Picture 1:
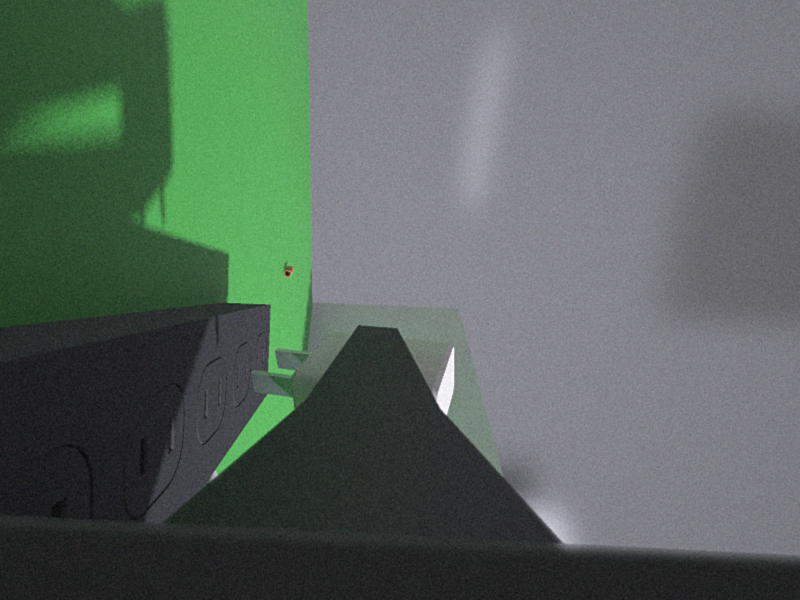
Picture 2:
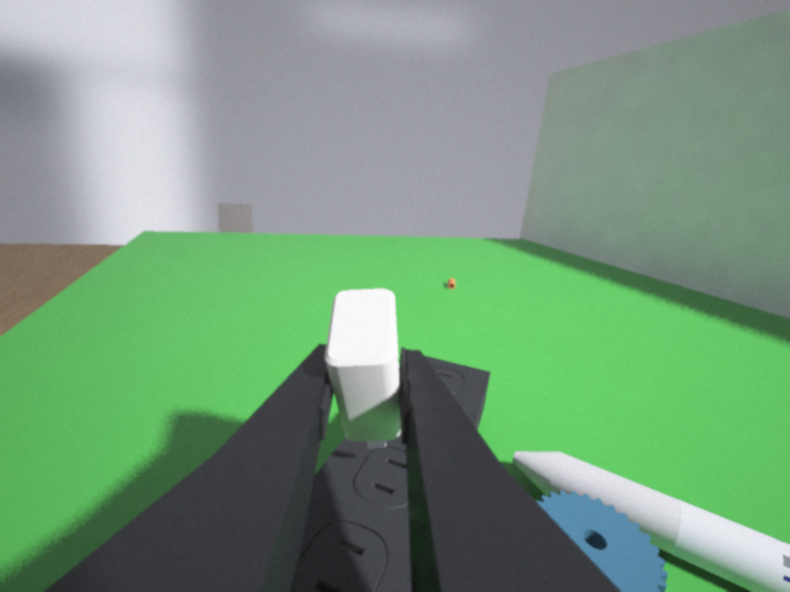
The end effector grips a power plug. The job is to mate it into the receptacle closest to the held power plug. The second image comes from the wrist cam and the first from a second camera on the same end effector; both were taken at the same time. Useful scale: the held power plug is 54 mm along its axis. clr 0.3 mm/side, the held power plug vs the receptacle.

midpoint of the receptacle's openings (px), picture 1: (213, 398)
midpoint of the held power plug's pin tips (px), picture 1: (265, 369)
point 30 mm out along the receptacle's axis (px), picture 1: (321, 399)
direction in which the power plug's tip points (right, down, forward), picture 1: [-0.96, -0.07, 0.27]
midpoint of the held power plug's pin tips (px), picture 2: (377, 429)
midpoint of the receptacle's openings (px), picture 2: (390, 474)
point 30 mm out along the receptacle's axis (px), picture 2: (397, 400)
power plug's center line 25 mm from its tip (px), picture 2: (371, 387)
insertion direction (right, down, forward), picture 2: [-0.08, 0.95, 0.31]
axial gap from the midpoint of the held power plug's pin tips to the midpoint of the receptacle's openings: 13 mm
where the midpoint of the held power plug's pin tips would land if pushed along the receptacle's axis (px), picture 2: (374, 459)
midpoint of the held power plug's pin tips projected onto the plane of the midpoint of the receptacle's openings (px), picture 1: (218, 368)
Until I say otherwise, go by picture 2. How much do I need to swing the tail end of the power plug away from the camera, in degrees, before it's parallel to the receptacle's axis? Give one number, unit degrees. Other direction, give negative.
23.0
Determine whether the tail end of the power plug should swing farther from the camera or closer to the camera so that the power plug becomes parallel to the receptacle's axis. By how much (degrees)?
23.0° farther
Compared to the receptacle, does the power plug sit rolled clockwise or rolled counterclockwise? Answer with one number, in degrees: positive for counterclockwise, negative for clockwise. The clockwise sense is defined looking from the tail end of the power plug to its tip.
22.6
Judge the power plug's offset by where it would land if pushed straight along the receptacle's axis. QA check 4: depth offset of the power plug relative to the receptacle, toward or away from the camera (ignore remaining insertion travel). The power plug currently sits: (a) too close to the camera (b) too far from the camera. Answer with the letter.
b
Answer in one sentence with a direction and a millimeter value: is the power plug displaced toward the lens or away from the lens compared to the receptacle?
It is displaced 6 mm away from the lens.
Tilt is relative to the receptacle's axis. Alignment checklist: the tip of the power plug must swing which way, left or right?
left
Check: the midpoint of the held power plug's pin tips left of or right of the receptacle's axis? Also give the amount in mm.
6 mm left
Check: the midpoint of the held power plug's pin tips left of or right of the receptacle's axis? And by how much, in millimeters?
6 mm left
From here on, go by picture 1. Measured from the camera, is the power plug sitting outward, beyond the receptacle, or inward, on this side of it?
Outward
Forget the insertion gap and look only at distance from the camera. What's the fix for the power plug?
Move it toward the camera.
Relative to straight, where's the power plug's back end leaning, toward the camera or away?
It's leaning toward the camera.
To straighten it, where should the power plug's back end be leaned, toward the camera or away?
It should be leaned away from the camera.
